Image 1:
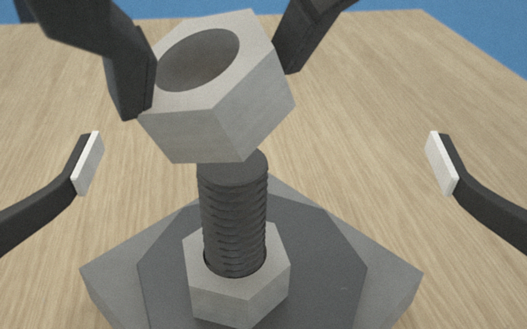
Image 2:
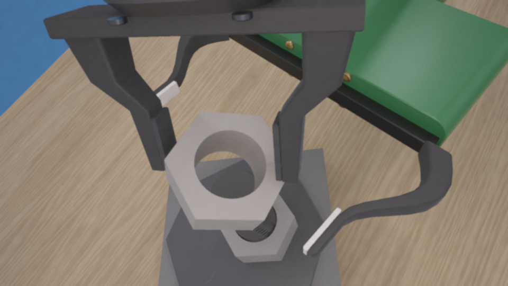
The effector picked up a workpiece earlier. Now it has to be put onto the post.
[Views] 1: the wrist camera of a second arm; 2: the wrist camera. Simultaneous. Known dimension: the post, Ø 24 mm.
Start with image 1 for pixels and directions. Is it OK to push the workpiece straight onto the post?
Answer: No. Tilt the workpiece's back end 21.0° right and 11.1° farther from the camera, pivoting on its bottom. Shift the workpiece 1.5 mm right and 1.1 mm closer to the camera. Then guide it straight on.
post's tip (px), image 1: (232, 161)
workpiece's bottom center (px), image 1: (225, 112)
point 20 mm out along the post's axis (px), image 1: (230, 107)
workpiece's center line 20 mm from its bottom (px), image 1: (196, 59)
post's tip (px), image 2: (234, 191)
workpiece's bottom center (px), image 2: (224, 180)
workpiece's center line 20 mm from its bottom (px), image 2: (230, 163)
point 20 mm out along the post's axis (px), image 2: (221, 174)
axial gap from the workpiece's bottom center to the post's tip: 17.7 mm
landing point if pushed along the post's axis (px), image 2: (235, 195)
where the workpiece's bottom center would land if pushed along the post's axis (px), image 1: (227, 159)
